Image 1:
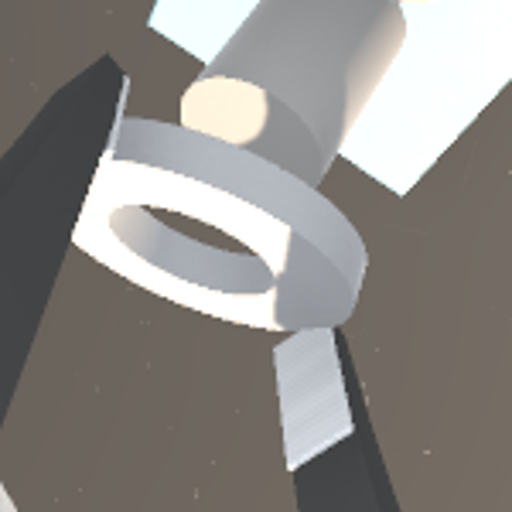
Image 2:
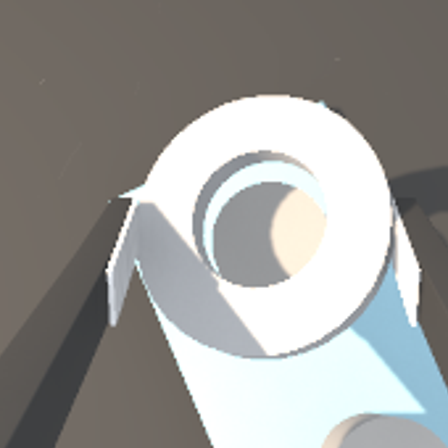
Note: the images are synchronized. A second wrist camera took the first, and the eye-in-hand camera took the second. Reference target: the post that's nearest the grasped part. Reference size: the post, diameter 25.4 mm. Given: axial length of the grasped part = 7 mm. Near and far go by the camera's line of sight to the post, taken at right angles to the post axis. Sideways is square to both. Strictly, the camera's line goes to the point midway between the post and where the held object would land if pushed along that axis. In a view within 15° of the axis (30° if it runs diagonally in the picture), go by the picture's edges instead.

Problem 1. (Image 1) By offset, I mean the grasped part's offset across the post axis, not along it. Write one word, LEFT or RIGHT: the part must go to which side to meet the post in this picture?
LEFT
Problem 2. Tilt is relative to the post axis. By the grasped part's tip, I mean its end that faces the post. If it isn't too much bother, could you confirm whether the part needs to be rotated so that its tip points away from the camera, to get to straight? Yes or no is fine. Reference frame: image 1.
Yes
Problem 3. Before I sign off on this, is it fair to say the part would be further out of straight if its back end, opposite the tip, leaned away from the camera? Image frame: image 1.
Yes
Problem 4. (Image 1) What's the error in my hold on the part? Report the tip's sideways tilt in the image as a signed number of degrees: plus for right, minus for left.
-12°
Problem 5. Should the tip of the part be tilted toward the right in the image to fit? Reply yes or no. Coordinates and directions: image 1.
yes
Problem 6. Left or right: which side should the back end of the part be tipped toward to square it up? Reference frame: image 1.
Left
